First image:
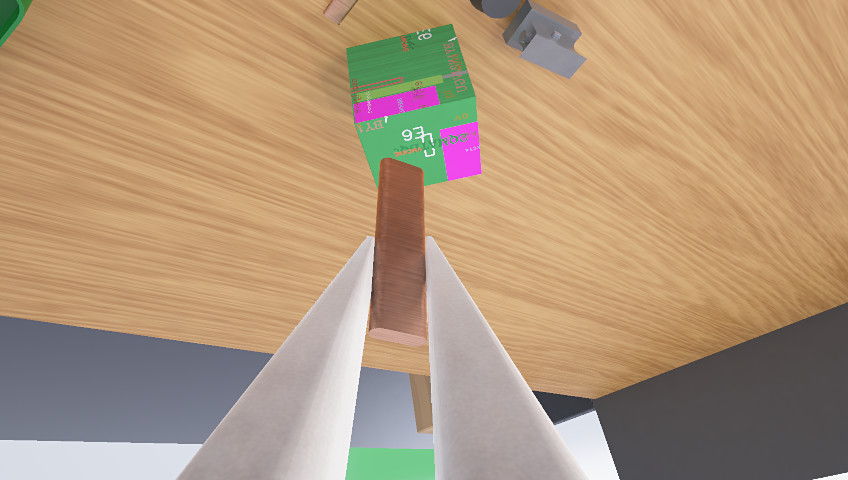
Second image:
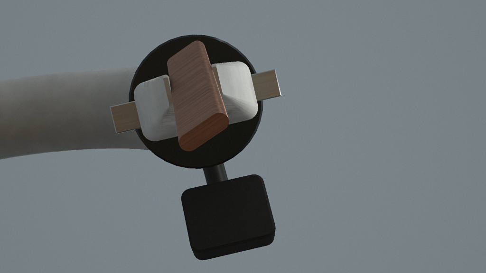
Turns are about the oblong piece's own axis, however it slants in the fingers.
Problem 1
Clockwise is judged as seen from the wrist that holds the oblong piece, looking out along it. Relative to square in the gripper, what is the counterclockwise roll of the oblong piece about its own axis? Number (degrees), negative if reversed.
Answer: -23

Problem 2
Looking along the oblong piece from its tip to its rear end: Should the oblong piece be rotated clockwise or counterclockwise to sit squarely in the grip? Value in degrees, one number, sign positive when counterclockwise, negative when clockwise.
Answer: -23

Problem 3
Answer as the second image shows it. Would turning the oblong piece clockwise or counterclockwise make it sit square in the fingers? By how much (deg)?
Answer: Clockwise, 23 deg
